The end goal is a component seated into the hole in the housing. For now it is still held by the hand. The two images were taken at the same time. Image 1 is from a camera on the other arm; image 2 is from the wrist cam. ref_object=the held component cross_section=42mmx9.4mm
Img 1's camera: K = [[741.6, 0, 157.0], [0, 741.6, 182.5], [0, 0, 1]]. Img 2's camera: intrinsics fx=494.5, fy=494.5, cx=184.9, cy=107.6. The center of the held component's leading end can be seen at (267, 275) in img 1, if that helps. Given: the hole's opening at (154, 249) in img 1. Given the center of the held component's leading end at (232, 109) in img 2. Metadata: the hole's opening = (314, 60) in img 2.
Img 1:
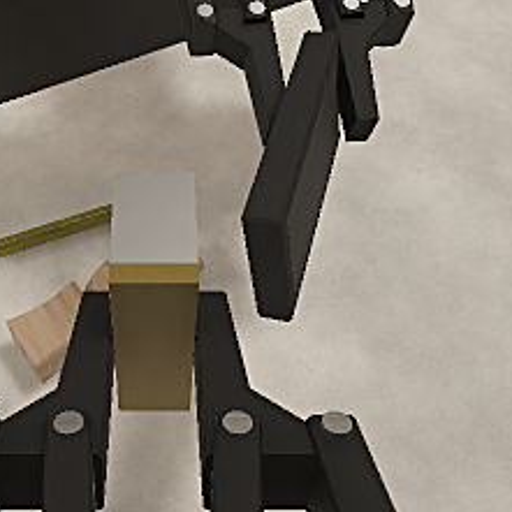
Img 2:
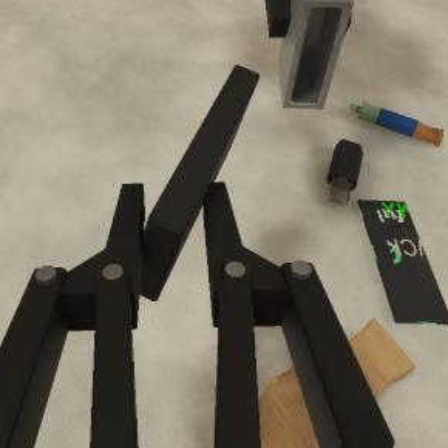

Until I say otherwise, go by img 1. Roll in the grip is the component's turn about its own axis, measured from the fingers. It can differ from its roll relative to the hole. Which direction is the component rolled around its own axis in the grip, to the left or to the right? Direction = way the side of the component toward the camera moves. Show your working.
Across its tip, its midline runs from (252, 272) to (283, 277)
Square in the fingers, that would run from (252, 270) to (283, 279)
So it's rolled about 12° to the left
So: Left
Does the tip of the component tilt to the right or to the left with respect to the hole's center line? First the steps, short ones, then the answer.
Tip at (267, 275)
50 mm back along its center line: (310, 132)
If it were straight, that would be at (250, 133)
The difference has a component of 58.7 px to the right
At about 3.53 px/mm, that's 58.7 / 3.53 = 16.6 mm
Its back end leans asin(16.6 / 50) = 19° that way, so its tip points to the left
So: Left
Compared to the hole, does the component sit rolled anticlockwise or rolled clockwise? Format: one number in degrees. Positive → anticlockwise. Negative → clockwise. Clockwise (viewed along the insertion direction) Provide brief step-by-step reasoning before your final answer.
Across its tip, its midline runs from (252, 272) to (283, 277)
Matched to the hole, that would run from (252, 270) to (283, 279)
So it's rolled about 11° clockwise
So: -11
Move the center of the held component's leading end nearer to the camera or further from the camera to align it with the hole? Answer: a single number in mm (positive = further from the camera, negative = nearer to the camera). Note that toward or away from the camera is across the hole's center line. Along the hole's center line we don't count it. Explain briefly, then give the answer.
Img 1: tip at (267, 275), hole at (154, 249)
Img 2: tip at (232, 109), hole at (314, 60)
Let g be the gap along the axis, d the offset away from img 1's camera, and s the offset to the right in img 1
s ≈ 25.5 mm
In img 1 it looks -6.1 mm out along the axis: 0.79 g - 0.61 d + 0.06 s = -6.1
In img 2 it looks 11.6 mm out along the axis: 0.65 g + 0.69 d - 0.31 s = 11.6
Solving: g = 7.0 mm, d = 21.6 mm
So: -21.6
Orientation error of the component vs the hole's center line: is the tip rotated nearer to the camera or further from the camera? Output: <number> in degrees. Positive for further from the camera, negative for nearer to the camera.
+2
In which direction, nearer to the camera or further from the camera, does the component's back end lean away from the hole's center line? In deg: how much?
Nearer, 2°
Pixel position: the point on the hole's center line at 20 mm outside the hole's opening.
(154, 182)
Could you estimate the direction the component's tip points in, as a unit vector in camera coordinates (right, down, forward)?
[-0.33, 0.73, -0.60]
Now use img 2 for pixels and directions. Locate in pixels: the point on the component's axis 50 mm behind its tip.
(180, 210)
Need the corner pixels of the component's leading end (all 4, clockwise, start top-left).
(237, 65), (258, 73), (228, 147), (210, 139)
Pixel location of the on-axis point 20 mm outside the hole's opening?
(322, 99)
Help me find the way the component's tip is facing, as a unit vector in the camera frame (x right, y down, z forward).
[0.38, -0.61, 0.70]
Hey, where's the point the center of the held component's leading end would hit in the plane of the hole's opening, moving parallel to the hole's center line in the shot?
(232, 96)
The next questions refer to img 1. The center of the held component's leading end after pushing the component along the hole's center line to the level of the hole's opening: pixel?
(270, 299)
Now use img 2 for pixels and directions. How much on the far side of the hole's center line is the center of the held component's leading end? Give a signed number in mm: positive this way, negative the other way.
+13.4
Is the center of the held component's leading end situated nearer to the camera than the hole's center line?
No
